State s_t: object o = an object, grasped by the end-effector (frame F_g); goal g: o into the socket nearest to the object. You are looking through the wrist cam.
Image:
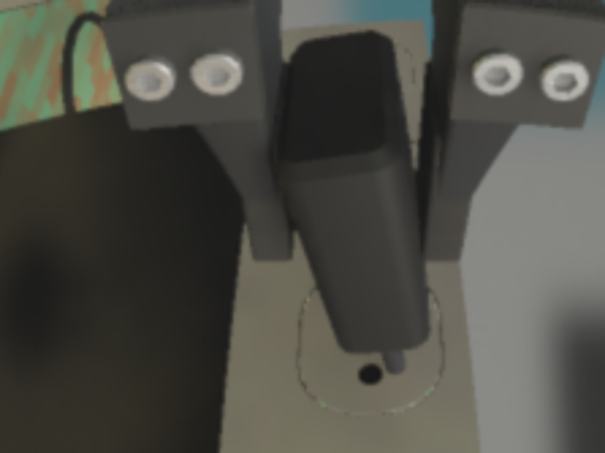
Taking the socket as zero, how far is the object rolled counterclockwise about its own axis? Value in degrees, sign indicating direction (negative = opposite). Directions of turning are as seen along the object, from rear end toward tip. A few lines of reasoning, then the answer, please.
Across its tip, its midline runs from [384, 330] to [404, 328]
Matched to the socket, that would run from [384, 330] to [404, 328]
So it's rolled about 0°
Answer: 0
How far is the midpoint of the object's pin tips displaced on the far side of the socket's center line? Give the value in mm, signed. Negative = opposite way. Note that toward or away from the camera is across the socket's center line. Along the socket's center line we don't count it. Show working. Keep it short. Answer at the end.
Tip at [394, 329], socket at [369, 336]
Gap along the axis ≈ 0.3 mm
Pushed straight in, it lands at [394, 330]
Its miss has a component of 3.9 px away from the camera
Scale that way ≈ 3.86 px/mm
Offset = 3.9 / 3.86 = 1.0 mm
Answer: 1.0
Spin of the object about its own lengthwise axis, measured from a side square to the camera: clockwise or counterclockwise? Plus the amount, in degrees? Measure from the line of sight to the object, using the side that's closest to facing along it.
Clockwise, 9°
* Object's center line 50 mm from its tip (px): [350, 145]
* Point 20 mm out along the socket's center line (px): [362, 275]
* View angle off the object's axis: 36°
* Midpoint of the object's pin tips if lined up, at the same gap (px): [369, 335]
